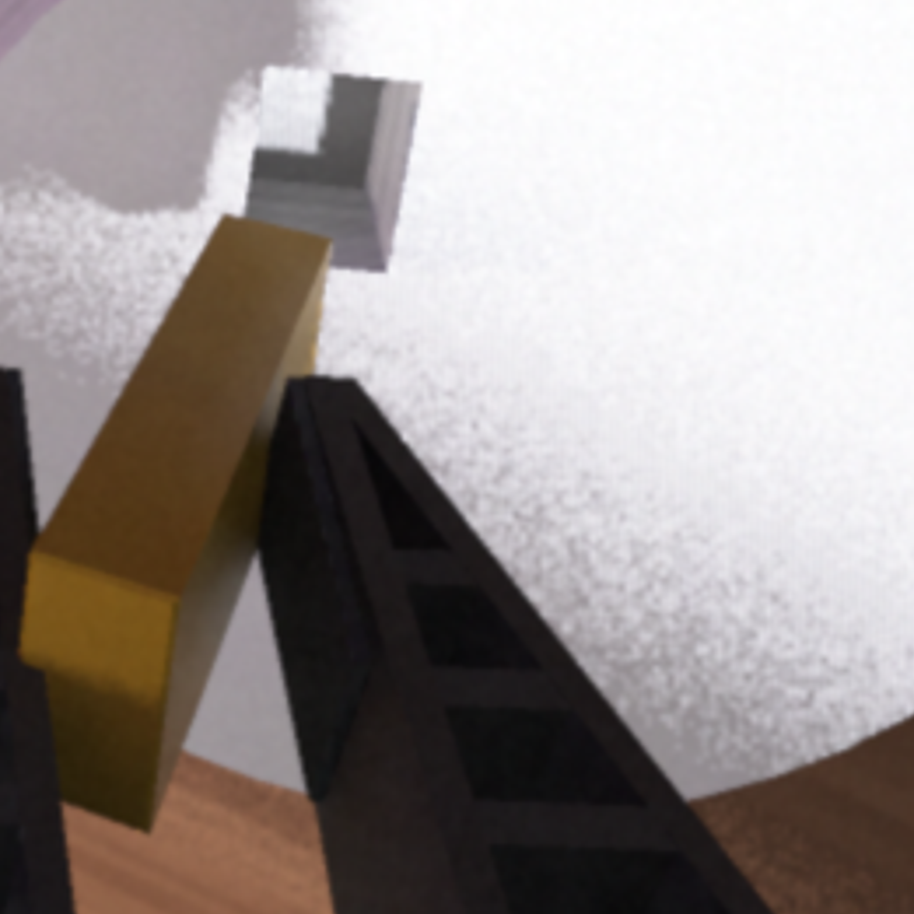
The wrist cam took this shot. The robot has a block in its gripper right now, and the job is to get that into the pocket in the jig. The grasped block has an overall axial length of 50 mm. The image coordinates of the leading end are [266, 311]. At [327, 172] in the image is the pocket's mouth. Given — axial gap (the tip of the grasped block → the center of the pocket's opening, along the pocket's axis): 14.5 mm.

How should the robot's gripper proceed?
Tilt the block's tail end 14 degrees to the right and 16 degrees away from the viewer, pivoting on its leading end. Shift the block 7 mm to the right. Then guide it straight in.
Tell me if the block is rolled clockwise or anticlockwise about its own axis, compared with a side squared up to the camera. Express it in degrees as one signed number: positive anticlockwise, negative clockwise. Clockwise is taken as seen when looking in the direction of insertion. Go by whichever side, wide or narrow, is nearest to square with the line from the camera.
15
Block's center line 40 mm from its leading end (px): [133, 599]
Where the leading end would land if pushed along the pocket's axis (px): [245, 197]
